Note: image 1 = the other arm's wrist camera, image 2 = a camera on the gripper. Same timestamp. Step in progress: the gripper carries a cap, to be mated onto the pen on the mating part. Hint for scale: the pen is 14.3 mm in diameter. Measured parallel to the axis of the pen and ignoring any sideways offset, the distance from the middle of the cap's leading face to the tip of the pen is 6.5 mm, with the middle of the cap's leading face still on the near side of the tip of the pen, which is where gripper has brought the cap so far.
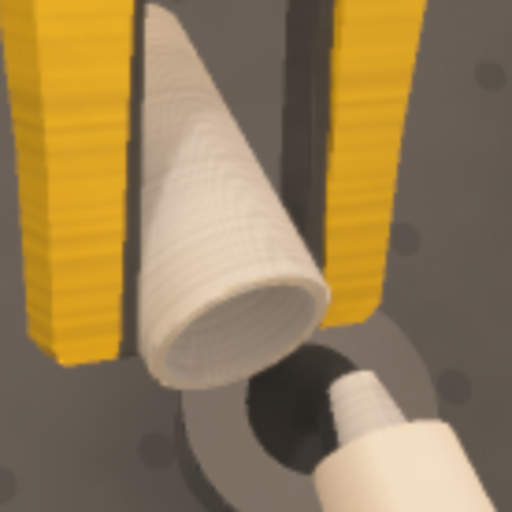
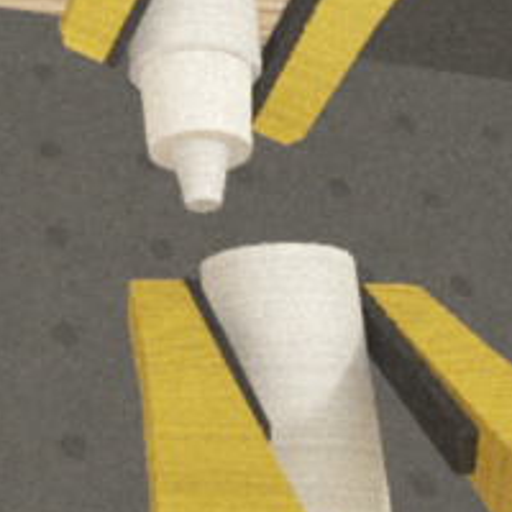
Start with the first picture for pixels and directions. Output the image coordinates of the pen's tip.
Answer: (351, 382)
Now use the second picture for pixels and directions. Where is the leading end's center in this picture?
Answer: (275, 262)
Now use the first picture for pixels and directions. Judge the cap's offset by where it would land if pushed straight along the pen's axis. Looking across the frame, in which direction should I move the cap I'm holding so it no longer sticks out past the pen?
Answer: To the right.
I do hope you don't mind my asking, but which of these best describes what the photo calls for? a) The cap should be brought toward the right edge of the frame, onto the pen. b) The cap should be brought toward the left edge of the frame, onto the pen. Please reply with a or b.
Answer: a
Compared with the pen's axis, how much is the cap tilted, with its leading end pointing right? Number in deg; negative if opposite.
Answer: +6
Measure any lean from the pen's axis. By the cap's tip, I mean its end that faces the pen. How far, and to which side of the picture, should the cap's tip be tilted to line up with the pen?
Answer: 6° to the left
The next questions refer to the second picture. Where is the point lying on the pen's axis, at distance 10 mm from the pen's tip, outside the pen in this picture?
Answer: (208, 282)
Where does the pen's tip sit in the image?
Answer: (203, 205)
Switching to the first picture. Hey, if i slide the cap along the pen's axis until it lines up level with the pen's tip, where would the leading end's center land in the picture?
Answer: (265, 397)
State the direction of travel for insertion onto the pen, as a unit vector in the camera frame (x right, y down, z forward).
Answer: [0.25, 0.82, -0.51]
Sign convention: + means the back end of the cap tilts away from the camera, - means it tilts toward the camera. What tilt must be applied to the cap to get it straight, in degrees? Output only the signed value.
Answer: -3
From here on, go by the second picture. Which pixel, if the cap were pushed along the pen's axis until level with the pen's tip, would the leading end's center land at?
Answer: (270, 213)
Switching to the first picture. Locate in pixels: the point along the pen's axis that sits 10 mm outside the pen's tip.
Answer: (312, 289)
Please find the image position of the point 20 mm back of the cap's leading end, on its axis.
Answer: (156, 171)
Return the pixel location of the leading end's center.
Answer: (240, 335)
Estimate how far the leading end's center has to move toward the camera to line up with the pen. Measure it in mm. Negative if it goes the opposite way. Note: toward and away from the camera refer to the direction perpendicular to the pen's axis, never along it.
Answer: -4.0
